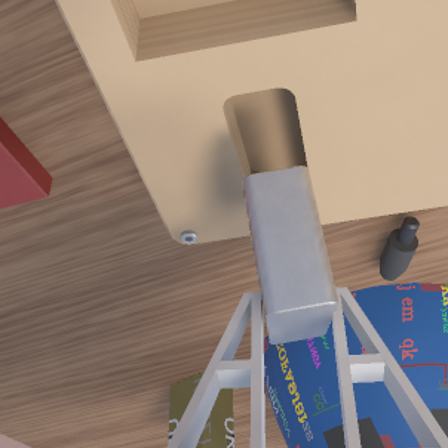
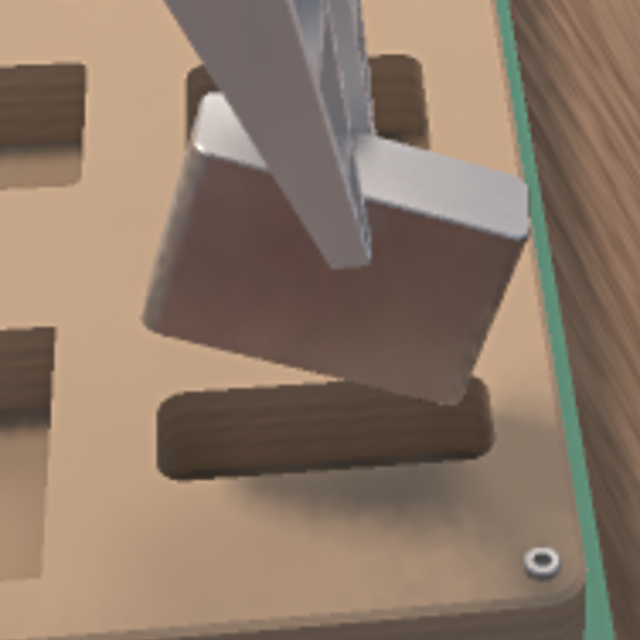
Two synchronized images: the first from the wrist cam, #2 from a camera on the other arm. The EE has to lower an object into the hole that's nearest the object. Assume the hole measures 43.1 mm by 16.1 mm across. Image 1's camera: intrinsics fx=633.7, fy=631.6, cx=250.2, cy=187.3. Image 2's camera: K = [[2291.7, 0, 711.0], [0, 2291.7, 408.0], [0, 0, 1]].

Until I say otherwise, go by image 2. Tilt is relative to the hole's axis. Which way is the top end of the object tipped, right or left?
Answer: It's tipped right.

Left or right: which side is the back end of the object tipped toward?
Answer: Right

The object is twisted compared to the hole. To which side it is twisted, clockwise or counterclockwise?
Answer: Clockwise

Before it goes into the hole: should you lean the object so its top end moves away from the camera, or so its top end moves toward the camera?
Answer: toward

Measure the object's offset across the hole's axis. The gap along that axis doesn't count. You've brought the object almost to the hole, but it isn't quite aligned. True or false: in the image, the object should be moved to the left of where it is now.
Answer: False

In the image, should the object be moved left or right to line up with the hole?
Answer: Right
